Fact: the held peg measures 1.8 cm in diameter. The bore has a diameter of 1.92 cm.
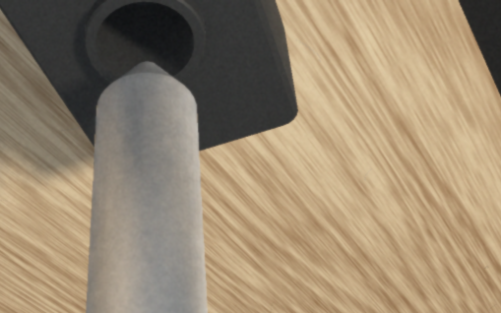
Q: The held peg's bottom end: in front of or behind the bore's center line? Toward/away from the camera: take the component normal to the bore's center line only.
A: In front
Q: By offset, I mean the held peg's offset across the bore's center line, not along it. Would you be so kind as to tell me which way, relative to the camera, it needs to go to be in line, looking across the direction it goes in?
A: Away from the camera
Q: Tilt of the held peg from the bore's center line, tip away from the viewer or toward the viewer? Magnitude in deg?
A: 0°
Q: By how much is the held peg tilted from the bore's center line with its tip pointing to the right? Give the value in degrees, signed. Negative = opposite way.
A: 0
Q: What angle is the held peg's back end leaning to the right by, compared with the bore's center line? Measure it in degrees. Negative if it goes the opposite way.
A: 0
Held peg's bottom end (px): [146, 72]
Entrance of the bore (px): [144, 44]
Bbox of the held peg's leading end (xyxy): [133, 61, 160, 83]
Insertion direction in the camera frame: [0.00, -0.83, 0.56]
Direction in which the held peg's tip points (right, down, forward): [0.00, -0.83, 0.56]
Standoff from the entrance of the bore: 9.0 mm
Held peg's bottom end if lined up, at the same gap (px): [145, 75]
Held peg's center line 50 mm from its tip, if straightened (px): [148, 294]
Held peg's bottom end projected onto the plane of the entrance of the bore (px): [146, 41]
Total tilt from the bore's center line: 0°
